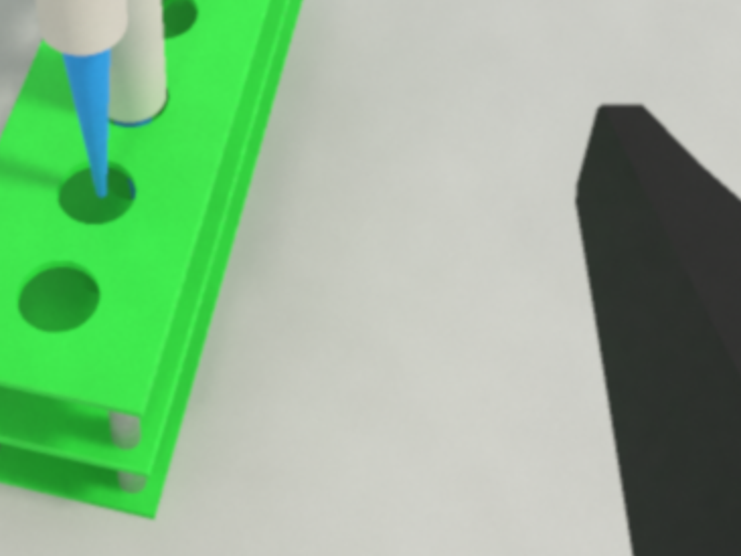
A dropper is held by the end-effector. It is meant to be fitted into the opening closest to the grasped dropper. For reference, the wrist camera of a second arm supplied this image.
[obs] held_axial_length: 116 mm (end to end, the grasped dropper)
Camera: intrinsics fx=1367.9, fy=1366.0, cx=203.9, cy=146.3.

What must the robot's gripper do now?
It's lined up and straight, so push it straight in.
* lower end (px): (101, 193)
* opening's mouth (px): (96, 191)
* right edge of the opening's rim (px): (135, 186)
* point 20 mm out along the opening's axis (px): (86, 120)
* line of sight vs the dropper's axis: 36°
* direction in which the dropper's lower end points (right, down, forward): [0.00, 0.61, 0.79]
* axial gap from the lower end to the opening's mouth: 0.2 mm
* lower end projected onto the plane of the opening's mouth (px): (101, 193)
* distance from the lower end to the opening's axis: 1.0 mm
